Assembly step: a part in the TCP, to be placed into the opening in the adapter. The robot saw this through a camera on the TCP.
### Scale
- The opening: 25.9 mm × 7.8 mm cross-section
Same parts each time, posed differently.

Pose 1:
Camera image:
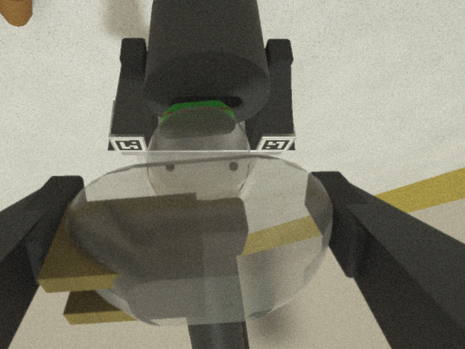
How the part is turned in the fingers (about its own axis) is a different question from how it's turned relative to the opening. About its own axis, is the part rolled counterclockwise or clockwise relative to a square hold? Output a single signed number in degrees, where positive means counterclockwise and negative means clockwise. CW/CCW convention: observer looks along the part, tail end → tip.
+5
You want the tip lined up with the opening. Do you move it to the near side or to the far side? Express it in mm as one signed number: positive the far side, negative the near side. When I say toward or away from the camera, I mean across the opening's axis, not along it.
+0.3
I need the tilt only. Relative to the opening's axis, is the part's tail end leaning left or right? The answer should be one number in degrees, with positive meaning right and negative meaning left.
+1
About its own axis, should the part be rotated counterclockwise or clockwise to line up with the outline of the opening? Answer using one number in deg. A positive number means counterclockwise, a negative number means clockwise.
-5
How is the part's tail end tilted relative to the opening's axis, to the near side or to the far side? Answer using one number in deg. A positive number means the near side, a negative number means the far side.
+24
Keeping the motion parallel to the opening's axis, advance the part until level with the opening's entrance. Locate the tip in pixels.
[197, 104]

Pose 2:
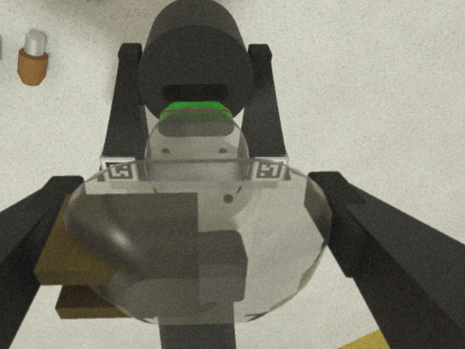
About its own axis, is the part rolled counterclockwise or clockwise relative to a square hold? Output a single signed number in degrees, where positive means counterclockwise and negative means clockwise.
0
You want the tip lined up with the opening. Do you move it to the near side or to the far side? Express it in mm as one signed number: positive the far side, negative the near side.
0.0
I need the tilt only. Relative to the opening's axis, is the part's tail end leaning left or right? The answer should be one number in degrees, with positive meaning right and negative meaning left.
0
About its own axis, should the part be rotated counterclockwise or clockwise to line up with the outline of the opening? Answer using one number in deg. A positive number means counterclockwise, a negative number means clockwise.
0
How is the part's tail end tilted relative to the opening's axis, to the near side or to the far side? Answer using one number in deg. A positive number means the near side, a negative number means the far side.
0
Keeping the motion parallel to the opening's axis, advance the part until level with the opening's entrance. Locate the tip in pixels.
[195, 94]

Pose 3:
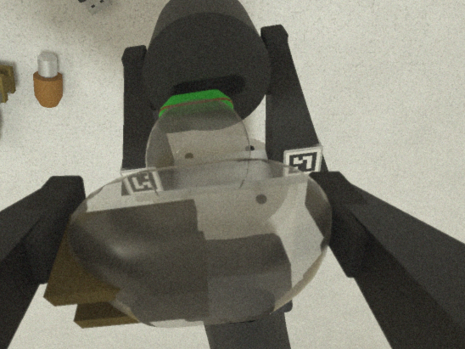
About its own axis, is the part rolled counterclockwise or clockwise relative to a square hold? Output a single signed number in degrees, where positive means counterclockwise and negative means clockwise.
+9
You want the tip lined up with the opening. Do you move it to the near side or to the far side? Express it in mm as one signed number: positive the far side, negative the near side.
-2.0
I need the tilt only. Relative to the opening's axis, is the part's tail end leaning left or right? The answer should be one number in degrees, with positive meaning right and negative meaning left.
+1
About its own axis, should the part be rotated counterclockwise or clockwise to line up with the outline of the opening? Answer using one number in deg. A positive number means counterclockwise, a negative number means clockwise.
0
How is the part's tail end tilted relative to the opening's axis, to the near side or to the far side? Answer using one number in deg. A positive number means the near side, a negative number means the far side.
-7
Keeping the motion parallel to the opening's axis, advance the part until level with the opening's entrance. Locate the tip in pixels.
[195, 95]

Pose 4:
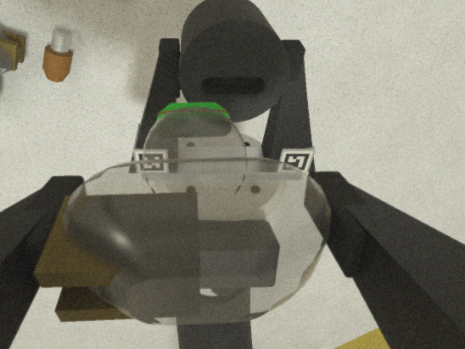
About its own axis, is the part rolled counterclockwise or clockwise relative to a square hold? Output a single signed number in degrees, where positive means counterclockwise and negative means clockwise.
0
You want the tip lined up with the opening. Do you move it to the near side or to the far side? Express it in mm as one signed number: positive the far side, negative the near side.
+2.3
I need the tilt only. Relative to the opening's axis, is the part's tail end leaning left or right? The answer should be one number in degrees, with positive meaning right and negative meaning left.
+1
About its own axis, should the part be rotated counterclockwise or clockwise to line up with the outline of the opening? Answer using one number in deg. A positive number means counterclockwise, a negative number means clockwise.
0
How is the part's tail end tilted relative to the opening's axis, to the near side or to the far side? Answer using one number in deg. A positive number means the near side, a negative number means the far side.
0
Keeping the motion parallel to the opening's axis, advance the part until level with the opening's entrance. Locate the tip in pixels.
[192, 87]

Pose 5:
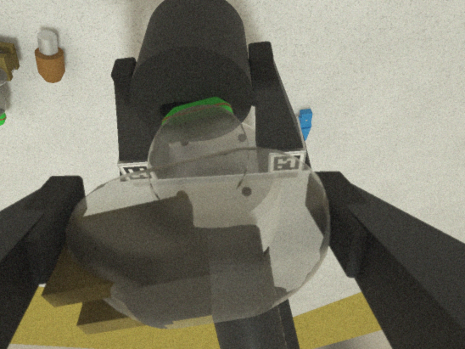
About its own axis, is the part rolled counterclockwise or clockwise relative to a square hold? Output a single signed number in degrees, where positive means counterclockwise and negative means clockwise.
+16
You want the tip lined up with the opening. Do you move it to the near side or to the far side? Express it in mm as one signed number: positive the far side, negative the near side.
+2.7
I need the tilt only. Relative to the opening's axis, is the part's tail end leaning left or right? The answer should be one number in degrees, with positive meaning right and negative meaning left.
+2
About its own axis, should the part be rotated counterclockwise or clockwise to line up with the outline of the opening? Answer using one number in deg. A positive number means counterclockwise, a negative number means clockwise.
-7
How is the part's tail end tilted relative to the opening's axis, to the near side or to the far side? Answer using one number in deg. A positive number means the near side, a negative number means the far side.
+11
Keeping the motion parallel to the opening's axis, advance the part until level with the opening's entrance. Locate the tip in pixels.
[196, 104]

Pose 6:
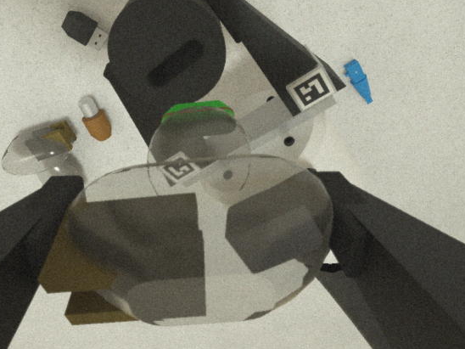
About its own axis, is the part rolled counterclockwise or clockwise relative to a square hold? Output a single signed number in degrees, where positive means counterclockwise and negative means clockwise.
+6
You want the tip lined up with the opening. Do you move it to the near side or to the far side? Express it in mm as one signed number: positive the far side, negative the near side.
-9.4
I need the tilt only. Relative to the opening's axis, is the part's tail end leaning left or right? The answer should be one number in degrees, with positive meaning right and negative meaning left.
0
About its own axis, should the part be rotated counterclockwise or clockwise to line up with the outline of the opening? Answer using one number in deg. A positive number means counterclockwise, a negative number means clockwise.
+32
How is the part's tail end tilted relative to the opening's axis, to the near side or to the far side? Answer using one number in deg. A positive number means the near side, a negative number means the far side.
0
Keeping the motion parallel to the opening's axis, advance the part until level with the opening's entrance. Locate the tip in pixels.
[197, 88]

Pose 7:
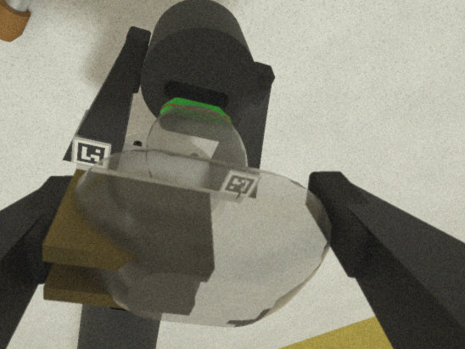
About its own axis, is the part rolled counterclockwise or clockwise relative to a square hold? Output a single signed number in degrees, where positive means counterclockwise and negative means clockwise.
-16
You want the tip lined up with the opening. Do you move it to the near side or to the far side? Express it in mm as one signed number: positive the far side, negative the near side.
+0.2
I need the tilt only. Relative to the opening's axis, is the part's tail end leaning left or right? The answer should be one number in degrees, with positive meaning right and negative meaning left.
0
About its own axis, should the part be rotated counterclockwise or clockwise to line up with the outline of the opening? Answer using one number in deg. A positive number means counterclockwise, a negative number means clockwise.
0
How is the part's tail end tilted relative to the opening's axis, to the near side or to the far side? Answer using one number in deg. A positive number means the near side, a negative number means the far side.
0
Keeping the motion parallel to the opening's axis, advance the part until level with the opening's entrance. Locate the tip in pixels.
[196, 96]

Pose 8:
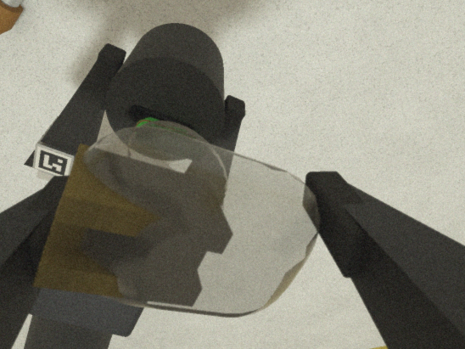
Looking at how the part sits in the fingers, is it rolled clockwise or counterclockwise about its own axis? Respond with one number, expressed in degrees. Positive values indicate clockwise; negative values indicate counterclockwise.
+25
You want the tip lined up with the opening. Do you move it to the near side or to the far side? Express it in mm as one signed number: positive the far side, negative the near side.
-0.2
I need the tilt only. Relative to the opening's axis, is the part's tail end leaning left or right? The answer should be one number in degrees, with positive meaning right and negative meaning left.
+12
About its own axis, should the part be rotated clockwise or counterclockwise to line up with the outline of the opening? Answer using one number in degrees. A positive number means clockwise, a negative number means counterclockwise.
-3
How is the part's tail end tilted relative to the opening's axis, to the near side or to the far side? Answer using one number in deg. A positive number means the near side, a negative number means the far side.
+15
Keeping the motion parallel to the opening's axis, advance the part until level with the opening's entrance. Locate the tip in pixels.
[168, 126]
